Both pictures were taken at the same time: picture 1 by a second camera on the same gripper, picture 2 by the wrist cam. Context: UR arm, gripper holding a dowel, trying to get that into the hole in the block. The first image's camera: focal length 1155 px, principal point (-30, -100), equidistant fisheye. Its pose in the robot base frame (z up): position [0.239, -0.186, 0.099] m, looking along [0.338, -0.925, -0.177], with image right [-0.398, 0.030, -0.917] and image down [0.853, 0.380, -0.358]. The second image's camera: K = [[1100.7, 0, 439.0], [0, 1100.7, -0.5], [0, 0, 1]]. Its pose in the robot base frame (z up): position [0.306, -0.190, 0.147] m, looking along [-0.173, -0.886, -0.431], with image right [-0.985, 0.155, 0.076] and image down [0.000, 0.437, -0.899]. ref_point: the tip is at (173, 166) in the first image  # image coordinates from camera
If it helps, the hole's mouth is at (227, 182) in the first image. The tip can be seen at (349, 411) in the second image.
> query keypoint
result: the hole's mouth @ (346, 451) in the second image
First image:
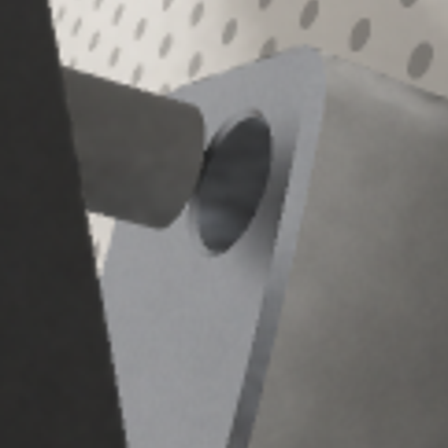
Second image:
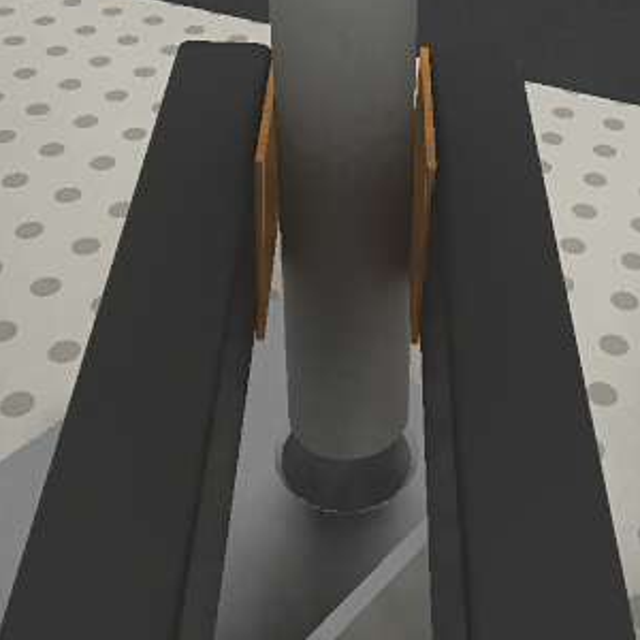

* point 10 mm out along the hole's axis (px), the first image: (147, 156)
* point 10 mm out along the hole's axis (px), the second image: (350, 388)
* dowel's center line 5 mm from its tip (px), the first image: (131, 154)
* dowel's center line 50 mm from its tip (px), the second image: (344, 28)
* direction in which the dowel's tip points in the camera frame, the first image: [0.94, 0.32, 0.16]

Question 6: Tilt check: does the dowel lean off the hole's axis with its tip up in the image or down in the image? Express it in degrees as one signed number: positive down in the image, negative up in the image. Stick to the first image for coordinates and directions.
-2
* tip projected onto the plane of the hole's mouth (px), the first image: (228, 184)
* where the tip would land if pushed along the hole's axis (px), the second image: (346, 453)
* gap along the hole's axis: 7 mm
